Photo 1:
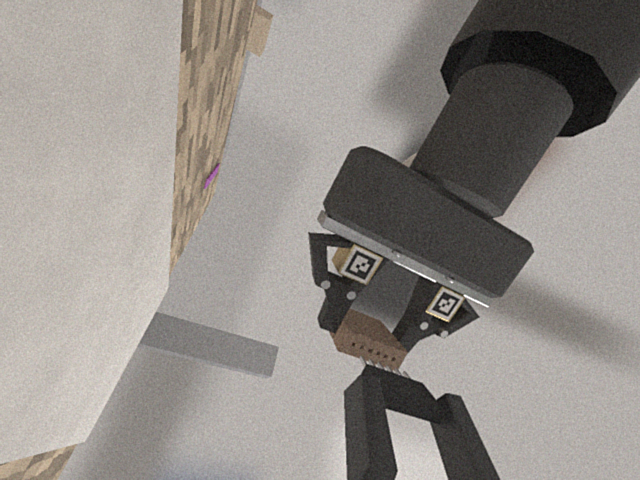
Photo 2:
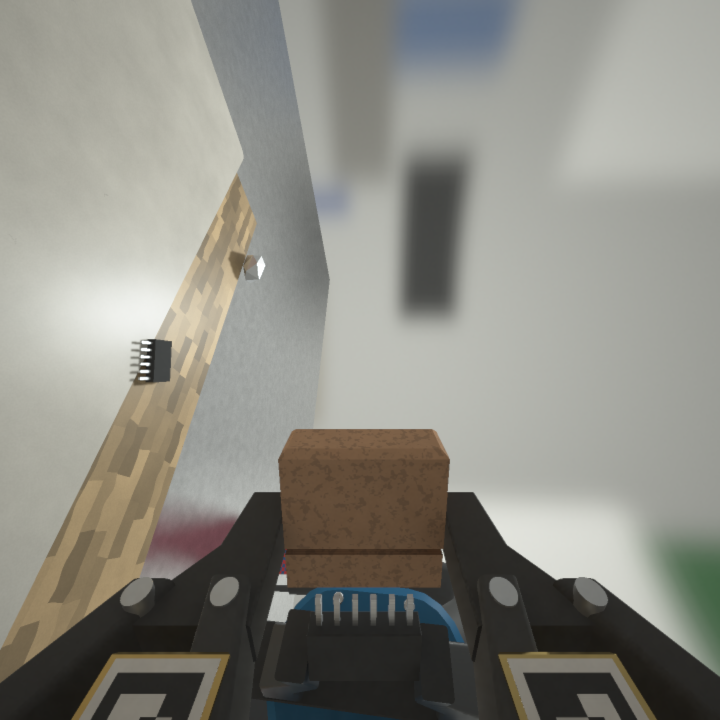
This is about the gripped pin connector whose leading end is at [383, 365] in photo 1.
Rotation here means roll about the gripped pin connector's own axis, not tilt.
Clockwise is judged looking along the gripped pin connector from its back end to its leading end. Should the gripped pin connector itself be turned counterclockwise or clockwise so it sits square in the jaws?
Counterclockwise
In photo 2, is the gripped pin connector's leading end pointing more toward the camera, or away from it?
Toward
